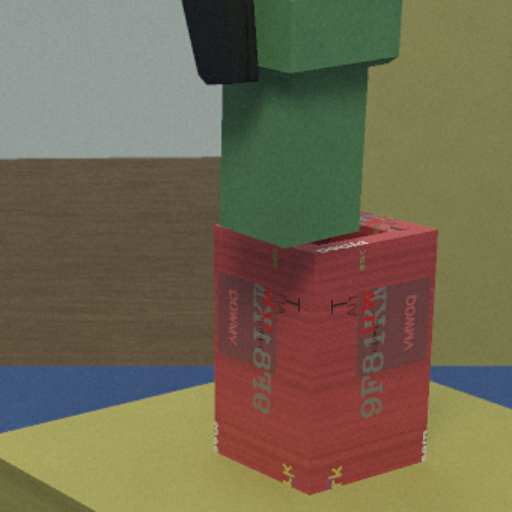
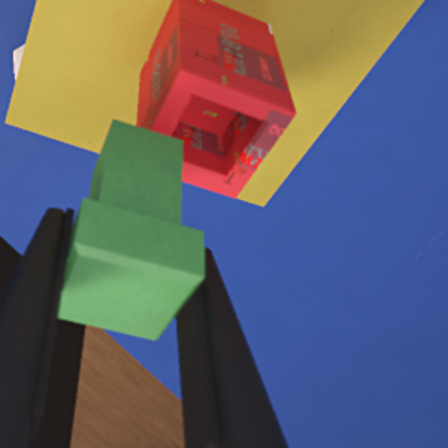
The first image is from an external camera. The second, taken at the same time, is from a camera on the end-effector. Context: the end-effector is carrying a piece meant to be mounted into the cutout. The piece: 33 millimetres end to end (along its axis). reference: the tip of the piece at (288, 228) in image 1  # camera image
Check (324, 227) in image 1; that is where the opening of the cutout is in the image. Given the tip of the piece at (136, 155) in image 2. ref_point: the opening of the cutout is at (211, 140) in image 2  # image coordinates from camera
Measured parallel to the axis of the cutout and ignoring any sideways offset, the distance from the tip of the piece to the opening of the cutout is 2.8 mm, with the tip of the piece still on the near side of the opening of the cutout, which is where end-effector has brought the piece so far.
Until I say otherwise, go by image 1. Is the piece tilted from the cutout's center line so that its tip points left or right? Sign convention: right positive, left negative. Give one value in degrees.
-1

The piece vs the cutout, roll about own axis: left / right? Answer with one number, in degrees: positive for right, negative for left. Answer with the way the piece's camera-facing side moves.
3

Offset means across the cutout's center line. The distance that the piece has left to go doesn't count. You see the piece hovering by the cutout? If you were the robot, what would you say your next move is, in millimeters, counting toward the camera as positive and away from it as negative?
-13 mm

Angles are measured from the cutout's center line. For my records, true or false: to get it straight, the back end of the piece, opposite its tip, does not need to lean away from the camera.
False

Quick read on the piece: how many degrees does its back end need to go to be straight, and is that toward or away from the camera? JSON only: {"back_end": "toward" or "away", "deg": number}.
{"back_end": "away", "deg": 3}

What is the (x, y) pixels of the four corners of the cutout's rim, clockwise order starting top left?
(254, 225), (330, 212), (396, 228), (318, 243)

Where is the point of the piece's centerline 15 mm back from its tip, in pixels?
(293, 118)

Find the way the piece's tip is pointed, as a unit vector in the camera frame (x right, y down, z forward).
[0.00, 0.88, 0.47]

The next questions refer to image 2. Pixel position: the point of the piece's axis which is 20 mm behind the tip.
(127, 235)

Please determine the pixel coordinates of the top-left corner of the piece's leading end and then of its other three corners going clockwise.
(112, 118), (183, 140), (158, 189), (93, 170)

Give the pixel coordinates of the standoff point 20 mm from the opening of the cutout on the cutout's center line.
(217, 214)

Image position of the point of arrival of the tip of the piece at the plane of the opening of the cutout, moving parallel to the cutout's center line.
(137, 146)

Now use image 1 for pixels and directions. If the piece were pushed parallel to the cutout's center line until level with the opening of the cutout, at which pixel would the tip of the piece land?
(288, 248)

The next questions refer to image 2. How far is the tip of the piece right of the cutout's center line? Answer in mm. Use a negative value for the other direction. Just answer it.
-14

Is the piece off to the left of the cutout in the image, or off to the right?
It's off to the left.
